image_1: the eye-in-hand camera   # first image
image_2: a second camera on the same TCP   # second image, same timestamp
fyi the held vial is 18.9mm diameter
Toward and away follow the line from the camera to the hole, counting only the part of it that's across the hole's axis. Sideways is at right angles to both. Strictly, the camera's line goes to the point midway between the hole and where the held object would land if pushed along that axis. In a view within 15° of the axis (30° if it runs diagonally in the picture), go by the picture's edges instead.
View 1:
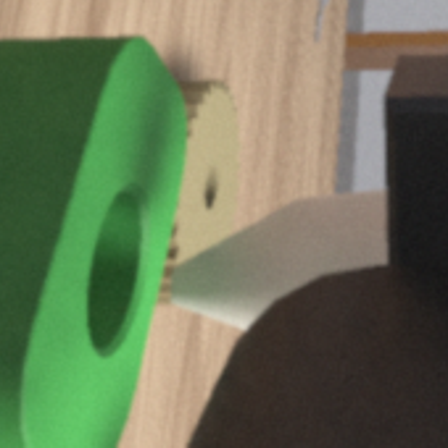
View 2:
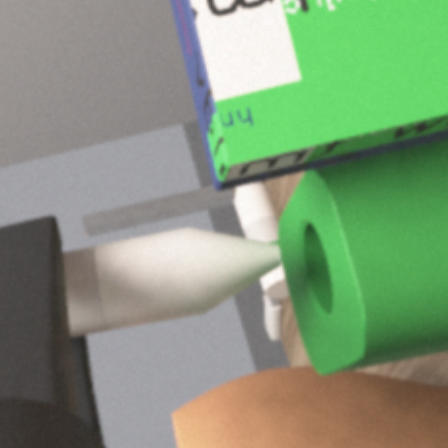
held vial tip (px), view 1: (174, 284)
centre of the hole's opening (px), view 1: (121, 266)
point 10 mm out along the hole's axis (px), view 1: (193, 265)
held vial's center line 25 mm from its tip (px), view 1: (355, 264)
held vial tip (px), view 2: (278, 255)
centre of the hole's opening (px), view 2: (314, 269)
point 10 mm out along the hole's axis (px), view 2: (265, 279)
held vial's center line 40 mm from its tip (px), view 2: (91, 290)
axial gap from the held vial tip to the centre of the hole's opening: 6.6 mm
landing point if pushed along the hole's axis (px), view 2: (310, 248)
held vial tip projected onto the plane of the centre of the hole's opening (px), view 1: (127, 285)
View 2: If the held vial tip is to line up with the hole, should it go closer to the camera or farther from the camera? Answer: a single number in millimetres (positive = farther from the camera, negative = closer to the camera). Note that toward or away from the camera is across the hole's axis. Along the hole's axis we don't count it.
0.4
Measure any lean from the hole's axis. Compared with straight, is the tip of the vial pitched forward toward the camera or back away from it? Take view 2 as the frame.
The tip is pitched forward toward the camera.
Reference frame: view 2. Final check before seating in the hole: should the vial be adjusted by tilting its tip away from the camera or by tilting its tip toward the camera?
It should be adjusted by tilting its tip 6° away from the camera.
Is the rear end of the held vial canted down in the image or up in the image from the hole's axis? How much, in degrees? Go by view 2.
up, 2 deg
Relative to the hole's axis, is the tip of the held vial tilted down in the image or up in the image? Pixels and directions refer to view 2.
down
